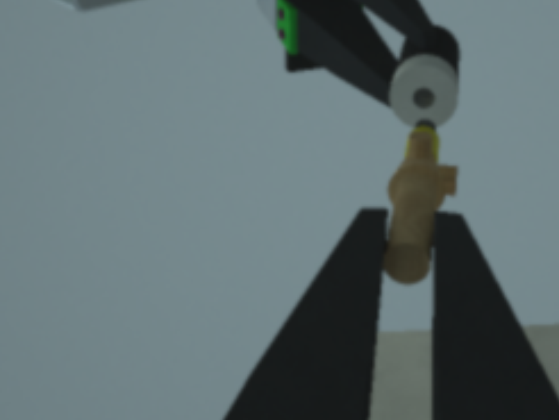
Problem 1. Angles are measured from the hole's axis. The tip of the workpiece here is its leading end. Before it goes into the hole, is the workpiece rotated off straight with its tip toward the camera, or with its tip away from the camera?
It's rotated with its tip away from the camera.
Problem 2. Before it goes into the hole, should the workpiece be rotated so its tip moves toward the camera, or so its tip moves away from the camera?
It should be rotated so its tip moves toward the camera.
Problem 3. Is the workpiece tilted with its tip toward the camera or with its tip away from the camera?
It's tilted 2° with its tip away from the camera.
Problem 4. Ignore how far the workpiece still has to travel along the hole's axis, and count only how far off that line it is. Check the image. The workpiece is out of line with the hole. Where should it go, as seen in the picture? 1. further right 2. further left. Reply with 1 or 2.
2
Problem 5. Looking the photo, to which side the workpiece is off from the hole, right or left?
Right
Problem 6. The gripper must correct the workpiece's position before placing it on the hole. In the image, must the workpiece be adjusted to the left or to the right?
To the left
